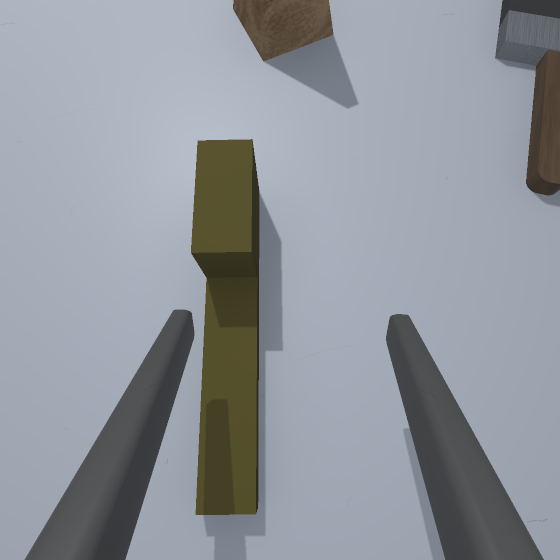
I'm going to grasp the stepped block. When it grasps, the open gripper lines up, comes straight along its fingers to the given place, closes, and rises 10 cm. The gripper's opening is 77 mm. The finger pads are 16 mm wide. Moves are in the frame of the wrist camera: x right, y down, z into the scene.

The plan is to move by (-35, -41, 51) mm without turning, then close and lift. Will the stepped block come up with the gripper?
Yes.

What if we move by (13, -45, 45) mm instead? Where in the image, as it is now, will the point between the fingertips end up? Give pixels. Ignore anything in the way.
(314, 227)

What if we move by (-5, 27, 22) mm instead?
(277, 379)

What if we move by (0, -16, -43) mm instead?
(293, 286)

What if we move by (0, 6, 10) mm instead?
(289, 336)

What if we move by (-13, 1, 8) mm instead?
(258, 324)

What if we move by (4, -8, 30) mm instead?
(297, 302)

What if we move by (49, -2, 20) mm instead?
(397, 316)

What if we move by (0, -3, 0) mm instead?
(290, 318)
